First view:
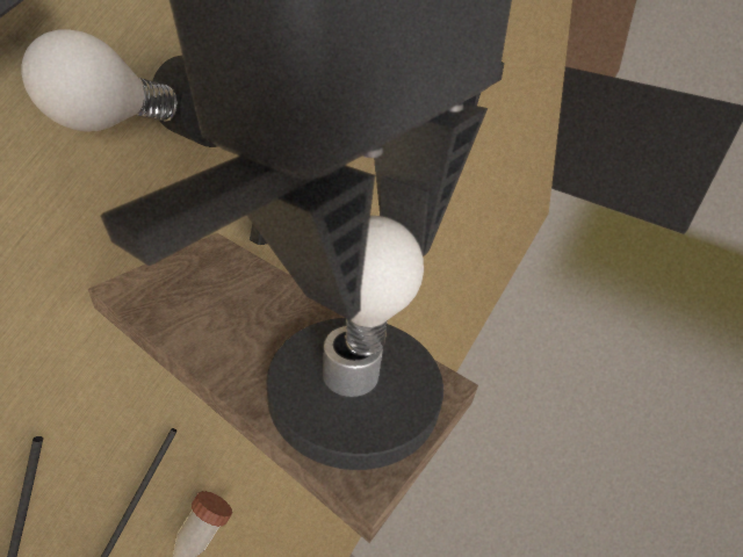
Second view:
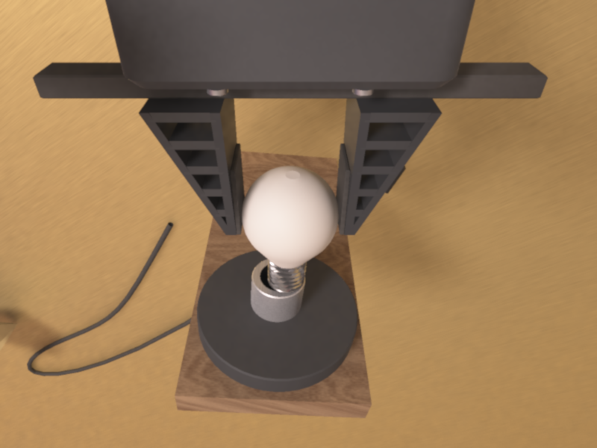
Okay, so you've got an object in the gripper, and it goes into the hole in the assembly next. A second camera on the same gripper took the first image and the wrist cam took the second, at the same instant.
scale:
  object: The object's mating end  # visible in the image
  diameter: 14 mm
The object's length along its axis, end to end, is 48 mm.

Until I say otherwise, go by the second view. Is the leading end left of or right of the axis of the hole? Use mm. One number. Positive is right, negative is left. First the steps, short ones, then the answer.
Leading end at (286, 279), hole at (278, 276)
Gap along the axis ≈ 1.6 mm
Pushed straight in, it lands at (285, 282)
Its miss has a component of 7.7 px right
Scale that way ≈ 2.62 px/mm
Offset = 7.7 / 2.62 = 2.9 mm
Answer: 2.9

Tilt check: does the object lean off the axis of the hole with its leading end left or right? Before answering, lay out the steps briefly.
Leading end at (286, 279)
30 mm back along its center line: (289, 219)
If it were straight, that would be at (293, 220)
The difference has a component of 3.8 px left
At about 3.04 px/mm, that's 3.8 / 3.04 = 1.2 mm
Its back end leans asin(1.2 / 30) = 2° that way, so its leading end points right
Answer: Right

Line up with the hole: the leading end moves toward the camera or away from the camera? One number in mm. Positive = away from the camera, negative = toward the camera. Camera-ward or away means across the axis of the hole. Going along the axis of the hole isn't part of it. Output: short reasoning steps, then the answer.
The second view: leading end at (286, 279), hole at (278, 276)
The first view: leading end at (365, 341), hole at (353, 345)
Let g be the gap along the axis, d the offset away from the second view's camera, and s the offset to the right in the second view
s ≈ 2.9 mm
In the second view it looks -0.9 mm out along the axis: 0.66 g + 0.75 d - 0.01 s = -0.9
In the first view it looks 3.8 mm across the axis (right is positive): -0.78 d + 0.63 s = 3.8
Solving: g = 1.6 mm, d = -2.5 mm
Answer: 2.5
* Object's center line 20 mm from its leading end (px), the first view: (368, 298)
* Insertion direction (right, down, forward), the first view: [-0.10, 0.80, 0.59]
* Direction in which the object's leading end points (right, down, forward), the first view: [-0.07, 0.78, 0.62]
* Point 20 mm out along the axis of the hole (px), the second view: (282, 238)
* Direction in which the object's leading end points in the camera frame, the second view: [-0.05, 0.75, 0.66]
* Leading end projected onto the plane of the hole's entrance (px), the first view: (364, 344)

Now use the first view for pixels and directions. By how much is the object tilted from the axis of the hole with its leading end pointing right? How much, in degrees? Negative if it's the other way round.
1

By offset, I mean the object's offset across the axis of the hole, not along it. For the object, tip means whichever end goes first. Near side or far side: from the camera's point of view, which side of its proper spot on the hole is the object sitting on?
Far side

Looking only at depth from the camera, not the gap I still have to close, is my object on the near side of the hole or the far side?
It's on the far side.
